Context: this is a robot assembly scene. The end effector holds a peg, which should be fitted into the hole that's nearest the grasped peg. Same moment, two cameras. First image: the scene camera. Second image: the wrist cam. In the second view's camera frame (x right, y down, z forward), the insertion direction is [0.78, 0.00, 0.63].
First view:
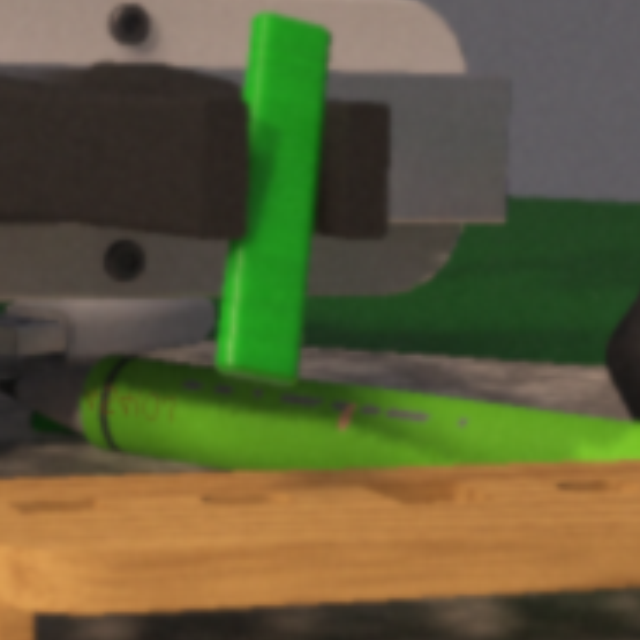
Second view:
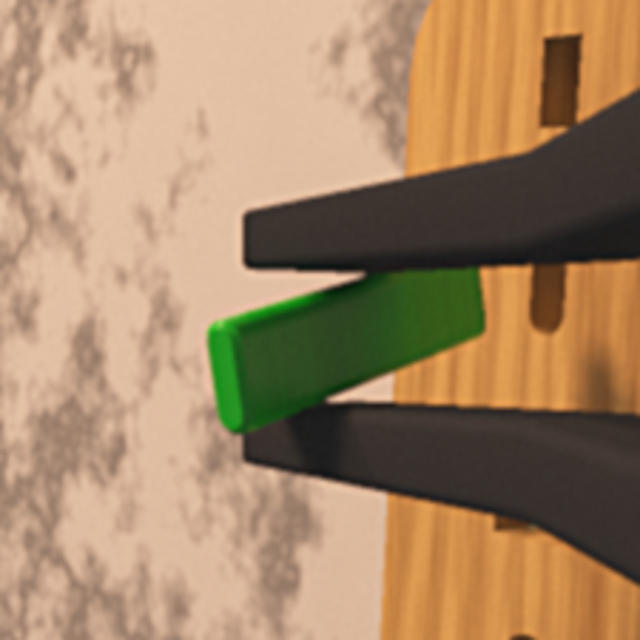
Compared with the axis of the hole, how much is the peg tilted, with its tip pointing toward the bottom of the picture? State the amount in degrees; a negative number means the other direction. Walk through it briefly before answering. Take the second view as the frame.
Tip at (470, 292)
30 mm back along its center line: (260, 366)
If it were straight, that would be at (179, 283)
The difference has a component of 78.3 px toward the bottom of the picture
At about 13.71 px/mm, that's 78.3 / 13.71 = 5.7 mm
Its tail end leans asin(5.7 / 30) = 11° that way, so its tip points toward the top of the picture
Final answer: -11

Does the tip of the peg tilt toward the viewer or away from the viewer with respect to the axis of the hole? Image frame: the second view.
Away

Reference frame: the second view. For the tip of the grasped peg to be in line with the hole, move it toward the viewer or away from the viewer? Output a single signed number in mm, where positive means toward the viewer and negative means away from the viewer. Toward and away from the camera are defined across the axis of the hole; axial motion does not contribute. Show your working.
The second view: tip at (470, 292), hole at (548, 285)
The first view: tip at (256, 378), hole at (248, 499)
Let g be the gap along the axis, d the offset away from the second view's camera, and s the offset downward in the second view
s ≈ 0.8 mm
In the second view it looks 6.7 mm out along the axis: 0.68 g + 0.73 d = 6.7
In the first view it looks 11.1 mm out along the axis: 0.98 g - 0.16 d + 0.07 s = 11.1
Solving: g = 11.1 mm, d = -1.1 mm
Final answer: -1.1

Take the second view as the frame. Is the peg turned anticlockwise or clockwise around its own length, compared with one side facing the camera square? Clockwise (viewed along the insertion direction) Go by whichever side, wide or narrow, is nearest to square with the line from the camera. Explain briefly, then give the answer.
Across its tip, its midline runs from (464, 251) to (475, 332)
Square to the camera, that would run from (456, 253) to (483, 330)
So it's rolled about 14° clockwise
Final answer: Clockwise

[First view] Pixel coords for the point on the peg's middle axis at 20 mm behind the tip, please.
(277, 167)

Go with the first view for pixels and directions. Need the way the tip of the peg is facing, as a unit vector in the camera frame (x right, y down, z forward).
[-0.10, 0.98, -0.18]

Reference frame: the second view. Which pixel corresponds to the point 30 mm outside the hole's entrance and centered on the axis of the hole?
(287, 276)

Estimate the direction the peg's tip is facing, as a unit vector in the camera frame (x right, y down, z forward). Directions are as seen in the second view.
[0.57, -0.20, 0.80]

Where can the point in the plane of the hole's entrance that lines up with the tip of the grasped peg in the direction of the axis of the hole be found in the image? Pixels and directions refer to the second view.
(557, 294)

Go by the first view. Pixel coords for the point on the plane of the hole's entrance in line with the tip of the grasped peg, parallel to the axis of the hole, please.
(251, 496)

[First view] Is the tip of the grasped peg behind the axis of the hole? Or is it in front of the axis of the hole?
Behind

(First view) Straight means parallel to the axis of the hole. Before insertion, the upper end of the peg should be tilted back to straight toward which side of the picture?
Left
